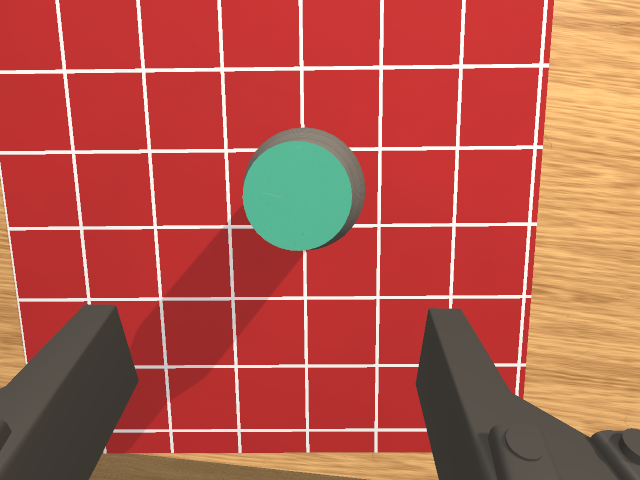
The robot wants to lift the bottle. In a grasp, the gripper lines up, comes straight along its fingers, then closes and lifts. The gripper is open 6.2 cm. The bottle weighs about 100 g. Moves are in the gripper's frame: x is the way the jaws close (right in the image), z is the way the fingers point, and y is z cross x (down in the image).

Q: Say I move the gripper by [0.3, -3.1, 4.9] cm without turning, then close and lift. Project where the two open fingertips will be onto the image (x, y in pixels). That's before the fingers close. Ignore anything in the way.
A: [188, 136] and [410, 138]

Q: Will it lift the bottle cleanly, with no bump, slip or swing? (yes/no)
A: yes
